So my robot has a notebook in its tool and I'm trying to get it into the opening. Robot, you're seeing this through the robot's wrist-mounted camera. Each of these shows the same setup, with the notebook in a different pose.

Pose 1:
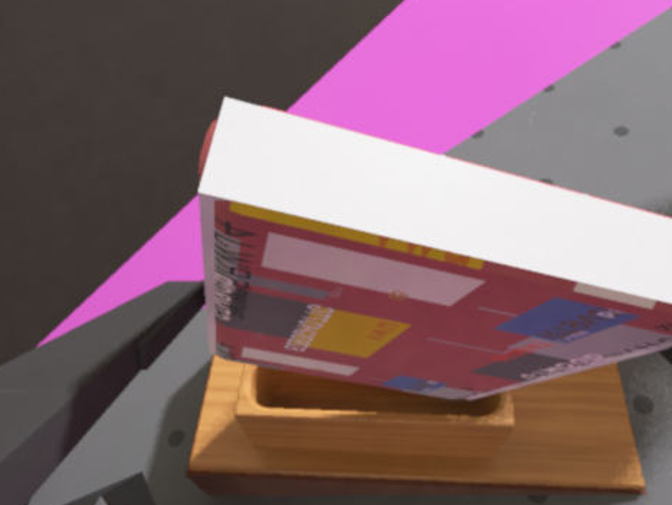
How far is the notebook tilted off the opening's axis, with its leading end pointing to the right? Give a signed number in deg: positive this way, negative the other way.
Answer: -15
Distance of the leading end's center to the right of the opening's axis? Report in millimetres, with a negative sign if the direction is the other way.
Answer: -7.7
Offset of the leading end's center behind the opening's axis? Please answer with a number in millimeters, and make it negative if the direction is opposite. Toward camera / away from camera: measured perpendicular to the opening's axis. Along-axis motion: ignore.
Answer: 1.4
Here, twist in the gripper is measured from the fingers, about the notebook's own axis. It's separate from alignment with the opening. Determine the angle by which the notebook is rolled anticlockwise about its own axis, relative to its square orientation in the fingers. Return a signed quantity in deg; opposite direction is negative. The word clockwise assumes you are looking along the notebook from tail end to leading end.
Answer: -5

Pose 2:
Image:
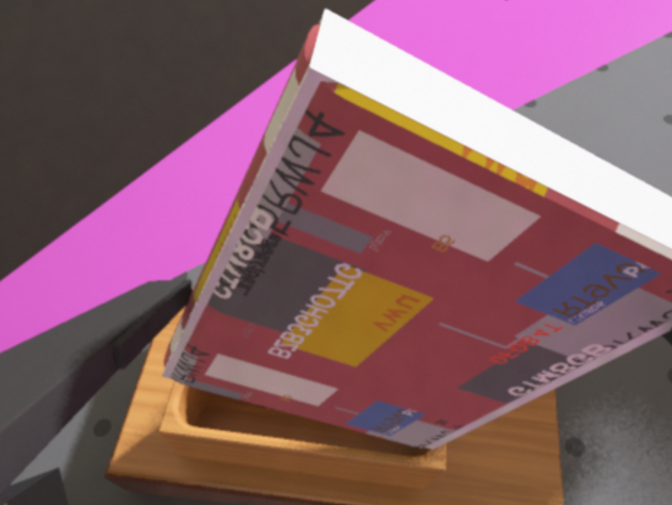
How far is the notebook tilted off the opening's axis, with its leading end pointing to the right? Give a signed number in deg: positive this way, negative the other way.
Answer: -21
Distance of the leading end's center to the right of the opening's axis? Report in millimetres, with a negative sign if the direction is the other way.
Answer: -0.1
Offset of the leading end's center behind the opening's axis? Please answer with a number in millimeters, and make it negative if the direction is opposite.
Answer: -0.8
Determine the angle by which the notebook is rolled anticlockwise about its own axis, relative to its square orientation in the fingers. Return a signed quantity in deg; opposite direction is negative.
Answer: -2

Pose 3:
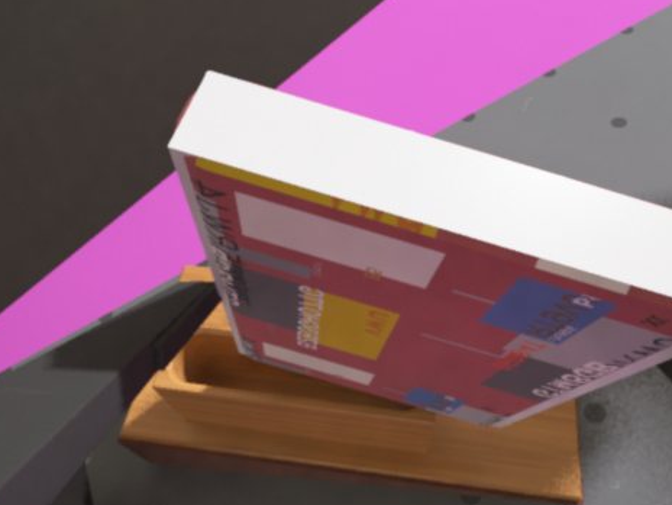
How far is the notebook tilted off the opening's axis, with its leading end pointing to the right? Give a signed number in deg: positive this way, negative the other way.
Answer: -6
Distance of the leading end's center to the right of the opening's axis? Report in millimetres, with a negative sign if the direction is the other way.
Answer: 21.8
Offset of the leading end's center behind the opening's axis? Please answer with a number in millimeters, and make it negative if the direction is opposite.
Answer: -8.8
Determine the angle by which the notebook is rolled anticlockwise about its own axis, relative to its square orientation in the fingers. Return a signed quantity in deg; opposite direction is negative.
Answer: -12

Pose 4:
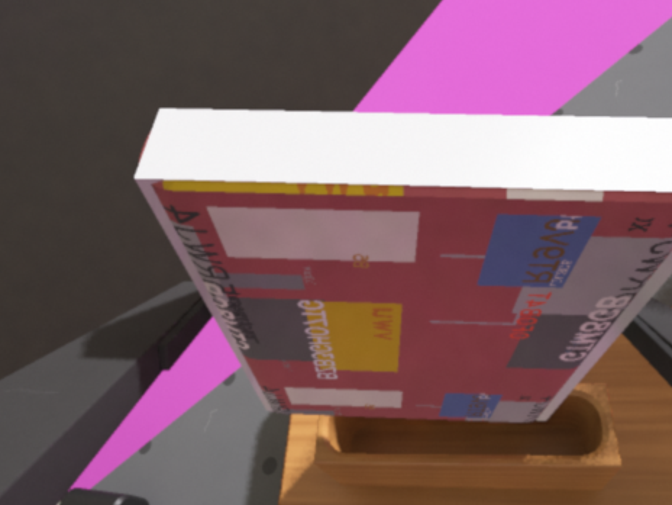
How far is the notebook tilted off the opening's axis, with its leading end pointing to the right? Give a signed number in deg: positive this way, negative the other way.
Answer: -10
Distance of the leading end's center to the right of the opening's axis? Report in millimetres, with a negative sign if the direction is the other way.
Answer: -11.9
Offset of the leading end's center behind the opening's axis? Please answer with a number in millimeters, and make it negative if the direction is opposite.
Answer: 9.1
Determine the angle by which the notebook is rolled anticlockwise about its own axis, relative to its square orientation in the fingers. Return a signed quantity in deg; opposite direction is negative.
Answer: 0

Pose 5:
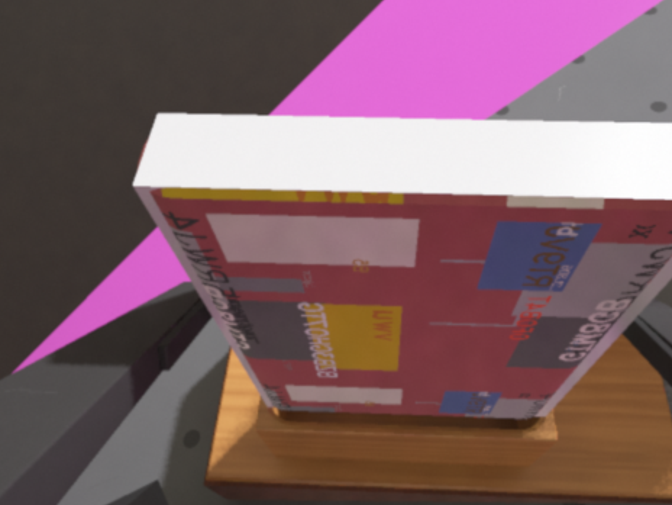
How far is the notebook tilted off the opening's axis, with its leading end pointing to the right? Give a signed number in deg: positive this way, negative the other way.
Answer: 0
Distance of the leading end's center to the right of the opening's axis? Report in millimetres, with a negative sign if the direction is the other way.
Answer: -0.8
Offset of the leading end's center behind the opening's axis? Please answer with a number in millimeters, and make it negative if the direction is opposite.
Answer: -0.4
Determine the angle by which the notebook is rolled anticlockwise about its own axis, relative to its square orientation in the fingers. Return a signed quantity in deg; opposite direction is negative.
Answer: 0

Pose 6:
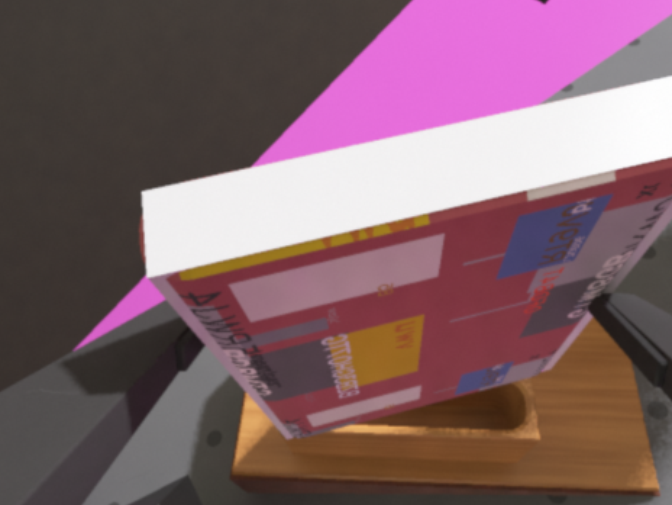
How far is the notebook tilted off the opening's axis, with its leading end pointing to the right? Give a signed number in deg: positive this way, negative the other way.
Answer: 1
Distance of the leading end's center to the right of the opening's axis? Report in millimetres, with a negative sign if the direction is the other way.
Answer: 0.8
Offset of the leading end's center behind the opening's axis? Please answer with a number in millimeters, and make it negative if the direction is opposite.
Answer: -4.3
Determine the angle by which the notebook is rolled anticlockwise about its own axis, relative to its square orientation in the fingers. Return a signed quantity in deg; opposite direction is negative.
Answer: 17

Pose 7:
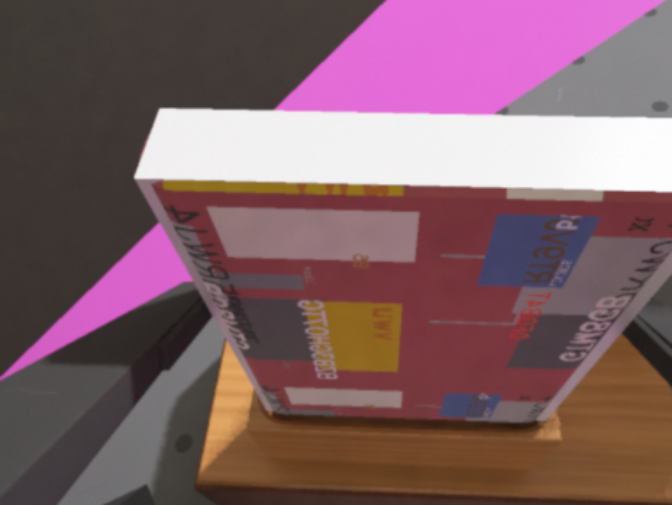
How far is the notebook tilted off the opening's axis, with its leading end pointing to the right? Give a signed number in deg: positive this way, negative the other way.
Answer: 0
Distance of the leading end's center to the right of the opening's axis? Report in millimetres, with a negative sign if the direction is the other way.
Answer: 0.0
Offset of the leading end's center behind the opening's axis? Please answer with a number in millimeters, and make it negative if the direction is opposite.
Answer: 0.0
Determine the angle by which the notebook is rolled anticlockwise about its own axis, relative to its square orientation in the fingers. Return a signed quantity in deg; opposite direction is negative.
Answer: 0

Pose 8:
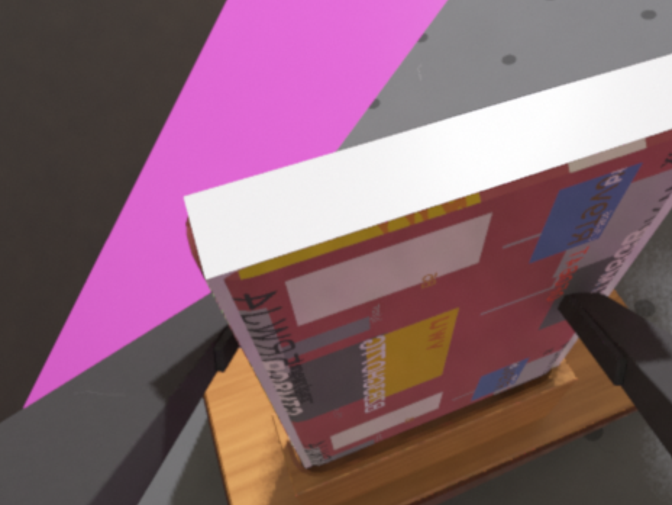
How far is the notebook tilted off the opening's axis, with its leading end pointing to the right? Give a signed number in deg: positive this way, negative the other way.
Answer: 0
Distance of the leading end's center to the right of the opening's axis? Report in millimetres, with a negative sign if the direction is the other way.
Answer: -0.2
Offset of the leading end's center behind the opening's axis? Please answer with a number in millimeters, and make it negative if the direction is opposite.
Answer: -0.3
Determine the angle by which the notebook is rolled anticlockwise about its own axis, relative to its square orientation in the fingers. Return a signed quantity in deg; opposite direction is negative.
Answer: 24
